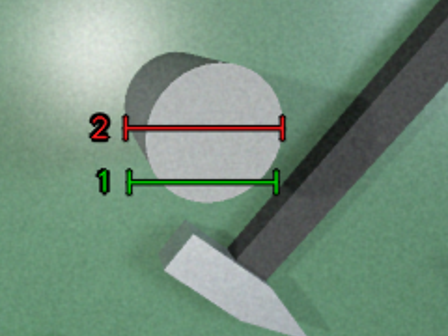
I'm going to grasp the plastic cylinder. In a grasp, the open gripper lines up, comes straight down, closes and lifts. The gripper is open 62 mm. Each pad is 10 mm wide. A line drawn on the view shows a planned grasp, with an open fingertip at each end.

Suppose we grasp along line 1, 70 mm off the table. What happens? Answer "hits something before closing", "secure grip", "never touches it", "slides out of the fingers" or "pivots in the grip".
slides out of the fingers
